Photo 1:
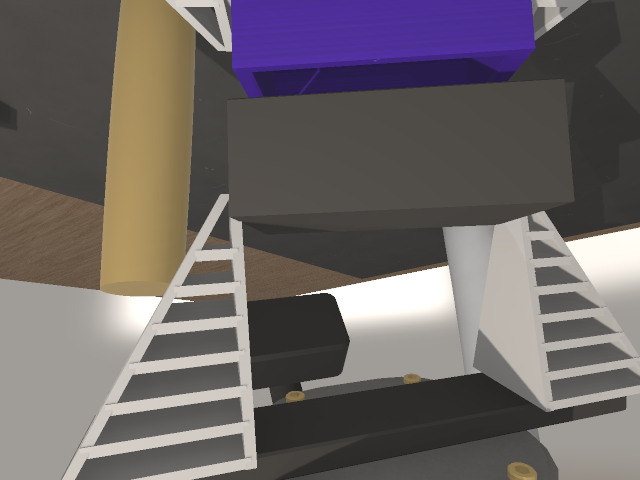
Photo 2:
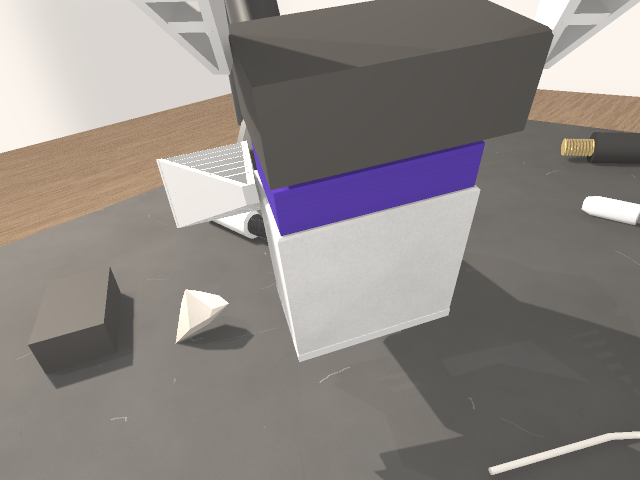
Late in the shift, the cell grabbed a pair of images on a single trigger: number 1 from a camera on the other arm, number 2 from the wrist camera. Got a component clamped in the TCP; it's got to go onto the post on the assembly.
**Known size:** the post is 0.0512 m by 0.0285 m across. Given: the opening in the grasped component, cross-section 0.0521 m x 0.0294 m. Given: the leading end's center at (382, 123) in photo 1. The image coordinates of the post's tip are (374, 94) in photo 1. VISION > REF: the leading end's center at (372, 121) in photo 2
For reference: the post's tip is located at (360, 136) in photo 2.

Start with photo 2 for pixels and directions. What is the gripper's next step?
Move the component 2.7 mm left and 2.2 mm away from the camera. Then push it straight on.
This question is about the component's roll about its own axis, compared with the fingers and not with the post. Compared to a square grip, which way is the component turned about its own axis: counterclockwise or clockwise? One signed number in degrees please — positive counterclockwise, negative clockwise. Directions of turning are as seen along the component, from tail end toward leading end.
+18
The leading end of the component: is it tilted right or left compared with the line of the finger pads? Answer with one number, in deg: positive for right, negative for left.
+2
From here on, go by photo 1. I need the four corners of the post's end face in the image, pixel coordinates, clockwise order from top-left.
(232, 68), (535, 48), (480, 113), (264, 125)
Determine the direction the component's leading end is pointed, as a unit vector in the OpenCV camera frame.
[-0.04, -1.00, 0.08]
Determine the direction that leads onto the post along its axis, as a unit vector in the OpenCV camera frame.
[-0.04, -1.00, 0.08]
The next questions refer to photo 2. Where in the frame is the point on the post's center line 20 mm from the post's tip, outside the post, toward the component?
(361, 53)
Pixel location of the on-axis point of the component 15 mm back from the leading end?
(374, 56)
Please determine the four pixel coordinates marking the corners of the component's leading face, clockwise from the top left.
(241, 113), (444, 73), (523, 131), (270, 191)
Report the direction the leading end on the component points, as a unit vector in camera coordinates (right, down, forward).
[0.06, 0.71, 0.70]
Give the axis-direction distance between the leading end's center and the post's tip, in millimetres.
5.1
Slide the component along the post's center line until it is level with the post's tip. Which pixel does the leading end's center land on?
(371, 141)
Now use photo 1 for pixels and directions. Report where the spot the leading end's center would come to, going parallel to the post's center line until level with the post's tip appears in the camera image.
(381, 100)
